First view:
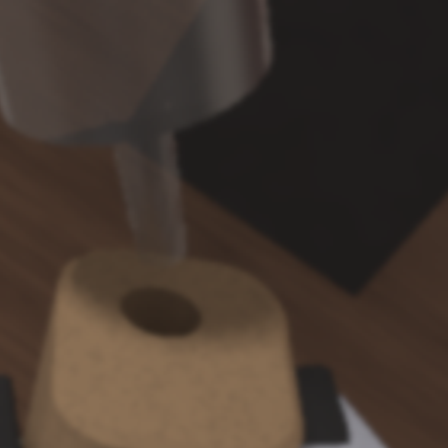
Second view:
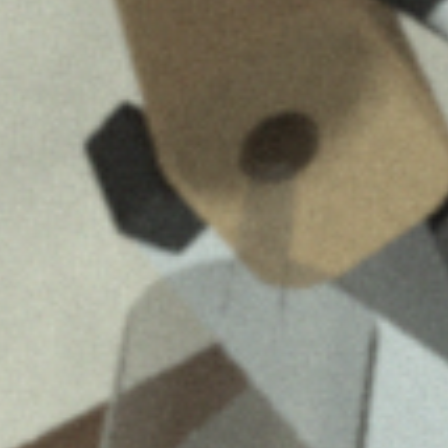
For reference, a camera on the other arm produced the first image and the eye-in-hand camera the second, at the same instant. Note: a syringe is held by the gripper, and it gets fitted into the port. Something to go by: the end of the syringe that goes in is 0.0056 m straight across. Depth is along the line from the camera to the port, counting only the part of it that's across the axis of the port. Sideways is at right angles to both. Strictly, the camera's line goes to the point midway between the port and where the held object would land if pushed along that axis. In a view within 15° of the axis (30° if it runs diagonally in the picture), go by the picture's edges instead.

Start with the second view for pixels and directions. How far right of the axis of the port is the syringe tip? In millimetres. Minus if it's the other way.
-2
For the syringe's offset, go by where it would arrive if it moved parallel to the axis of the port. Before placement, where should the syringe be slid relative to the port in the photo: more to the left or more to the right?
It should be slid more to the right.
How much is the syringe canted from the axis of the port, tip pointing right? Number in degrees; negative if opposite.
20
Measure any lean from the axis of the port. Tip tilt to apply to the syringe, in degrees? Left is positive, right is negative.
+20°
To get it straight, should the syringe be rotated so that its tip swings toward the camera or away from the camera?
Away from the camera
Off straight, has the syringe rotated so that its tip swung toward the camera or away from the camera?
Toward the camera
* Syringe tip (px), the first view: (162, 253)
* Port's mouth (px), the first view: (160, 311)
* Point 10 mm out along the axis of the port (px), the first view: (185, 230)
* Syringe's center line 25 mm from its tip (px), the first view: (121, 18)
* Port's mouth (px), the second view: (279, 148)
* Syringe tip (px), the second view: (273, 179)
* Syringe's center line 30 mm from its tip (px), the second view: (232, 434)
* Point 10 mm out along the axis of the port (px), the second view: (301, 208)
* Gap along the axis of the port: 6 mm
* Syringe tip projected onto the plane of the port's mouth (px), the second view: (261, 145)
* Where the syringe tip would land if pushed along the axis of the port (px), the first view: (149, 300)
